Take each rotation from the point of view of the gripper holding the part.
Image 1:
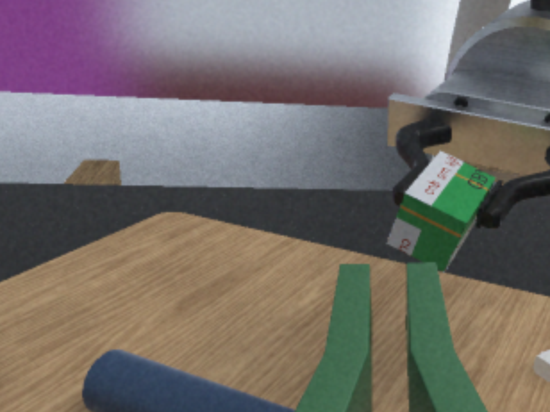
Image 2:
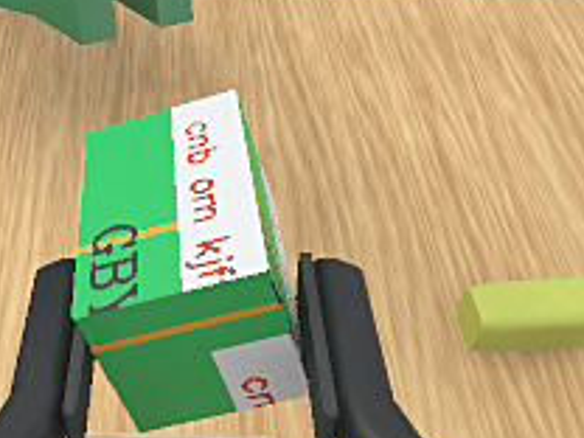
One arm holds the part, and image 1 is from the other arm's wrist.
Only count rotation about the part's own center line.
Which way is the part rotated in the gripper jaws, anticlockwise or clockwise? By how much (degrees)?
anticlockwise, 17°

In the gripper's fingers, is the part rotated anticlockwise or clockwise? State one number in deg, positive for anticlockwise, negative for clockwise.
17

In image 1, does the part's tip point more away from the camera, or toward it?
toward
